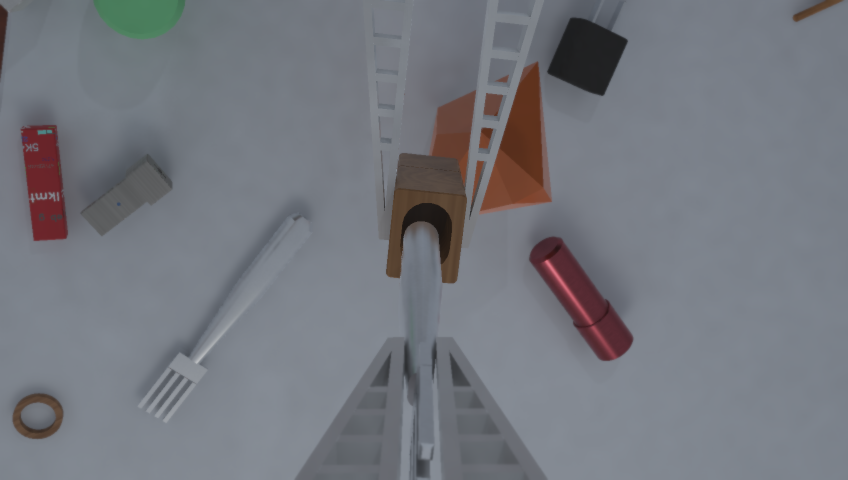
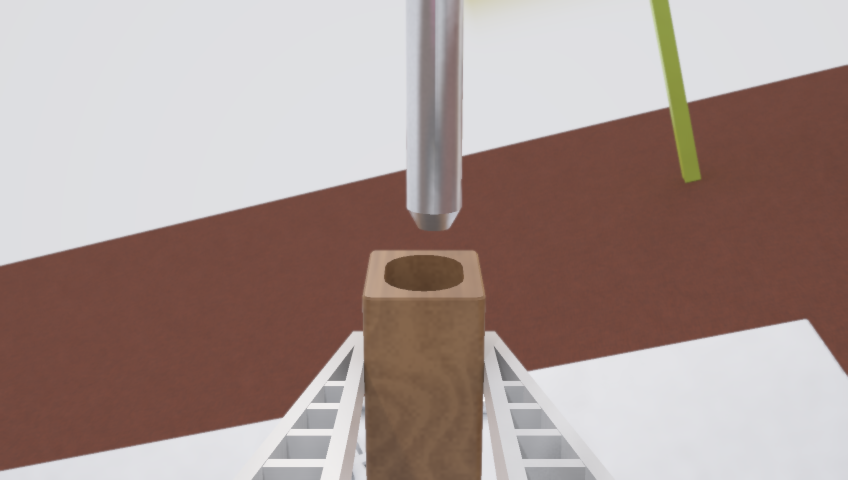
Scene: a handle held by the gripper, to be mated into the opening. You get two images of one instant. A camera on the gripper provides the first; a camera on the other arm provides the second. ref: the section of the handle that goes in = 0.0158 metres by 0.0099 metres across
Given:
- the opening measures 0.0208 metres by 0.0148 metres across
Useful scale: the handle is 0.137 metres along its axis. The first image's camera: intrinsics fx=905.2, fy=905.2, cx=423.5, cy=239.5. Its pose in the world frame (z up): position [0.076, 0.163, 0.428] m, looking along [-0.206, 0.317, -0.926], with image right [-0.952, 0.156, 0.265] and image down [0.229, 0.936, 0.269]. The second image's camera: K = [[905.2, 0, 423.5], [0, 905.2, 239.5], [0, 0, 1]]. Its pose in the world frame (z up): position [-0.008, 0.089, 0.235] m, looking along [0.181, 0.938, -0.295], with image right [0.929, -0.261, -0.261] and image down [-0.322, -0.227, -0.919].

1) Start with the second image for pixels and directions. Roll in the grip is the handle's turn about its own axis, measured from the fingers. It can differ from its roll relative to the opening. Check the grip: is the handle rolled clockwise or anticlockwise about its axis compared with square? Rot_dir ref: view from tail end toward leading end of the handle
clockwise

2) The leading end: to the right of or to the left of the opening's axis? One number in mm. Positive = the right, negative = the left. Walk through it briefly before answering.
Leading end at [433, 223], opening at [424, 272]
Gap along the axis ≈ 9.4 mm
Pushed straight in, it lands at [433, 272]
Its miss has a component of 9.6 px to the right
Scale that way ≈ 5.33 px/mm
Offset = 9.6 / 5.33 = 1.8 mm
Answer: 1.8

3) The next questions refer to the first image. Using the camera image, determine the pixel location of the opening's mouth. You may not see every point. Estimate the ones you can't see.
[426, 236]

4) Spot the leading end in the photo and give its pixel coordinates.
[420, 244]

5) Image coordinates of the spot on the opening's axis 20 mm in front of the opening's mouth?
[426, 255]

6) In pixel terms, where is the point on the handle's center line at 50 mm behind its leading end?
[420, 302]

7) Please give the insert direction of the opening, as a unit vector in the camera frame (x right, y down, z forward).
[0.00, -0.26, 0.97]

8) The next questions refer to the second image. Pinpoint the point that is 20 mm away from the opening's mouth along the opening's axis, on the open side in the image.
[424, 167]

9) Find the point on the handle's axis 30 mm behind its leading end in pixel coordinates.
[434, 58]

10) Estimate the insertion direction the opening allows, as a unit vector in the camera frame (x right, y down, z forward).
[0.00, 0.96, 0.29]

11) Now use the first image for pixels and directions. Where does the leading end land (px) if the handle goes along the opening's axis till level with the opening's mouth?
[420, 236]
